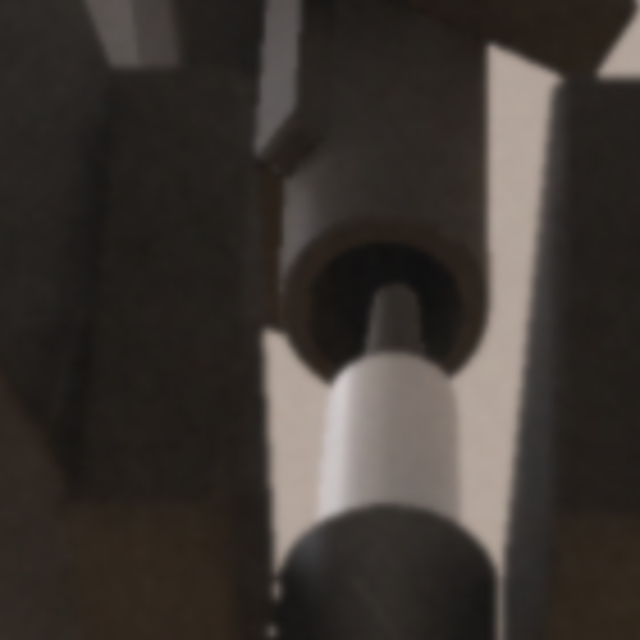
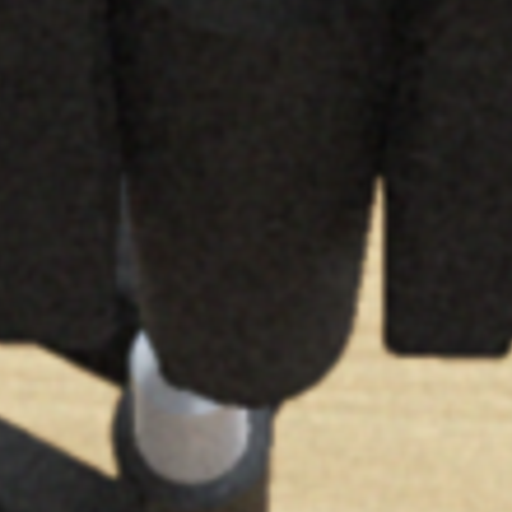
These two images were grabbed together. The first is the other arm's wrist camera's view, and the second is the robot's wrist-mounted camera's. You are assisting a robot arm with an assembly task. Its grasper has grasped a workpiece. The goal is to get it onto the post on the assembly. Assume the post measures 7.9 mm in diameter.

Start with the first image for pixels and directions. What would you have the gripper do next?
Shift the workpiece 0.0006 m right and 0.0040 m closer to the camera. Then push it straight on.
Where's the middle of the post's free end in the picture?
[395, 303]
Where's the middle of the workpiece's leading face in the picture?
[384, 314]
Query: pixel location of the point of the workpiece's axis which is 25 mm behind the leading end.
[391, 54]
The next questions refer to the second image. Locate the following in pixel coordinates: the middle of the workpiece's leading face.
[248, 306]
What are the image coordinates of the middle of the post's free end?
[184, 310]
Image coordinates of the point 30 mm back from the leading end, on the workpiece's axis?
[256, 37]
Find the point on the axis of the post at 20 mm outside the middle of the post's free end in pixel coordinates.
[175, 157]
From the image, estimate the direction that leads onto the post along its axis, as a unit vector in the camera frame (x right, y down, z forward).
[0.00, 0.15, 0.99]
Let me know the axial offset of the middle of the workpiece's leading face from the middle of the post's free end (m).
0.0042 m
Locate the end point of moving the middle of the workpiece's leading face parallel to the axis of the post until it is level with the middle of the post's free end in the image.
[247, 333]
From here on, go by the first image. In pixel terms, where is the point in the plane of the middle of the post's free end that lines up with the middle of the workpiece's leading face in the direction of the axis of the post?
[383, 363]
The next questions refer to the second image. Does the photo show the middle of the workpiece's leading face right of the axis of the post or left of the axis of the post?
Right
